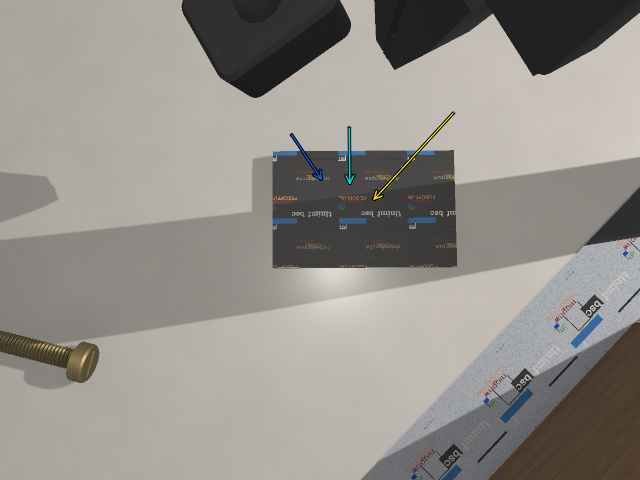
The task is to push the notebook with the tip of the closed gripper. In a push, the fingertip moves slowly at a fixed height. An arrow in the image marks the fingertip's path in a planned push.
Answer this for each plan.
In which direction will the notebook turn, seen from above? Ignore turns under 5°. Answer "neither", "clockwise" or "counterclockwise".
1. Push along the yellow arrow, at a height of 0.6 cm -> clockwise
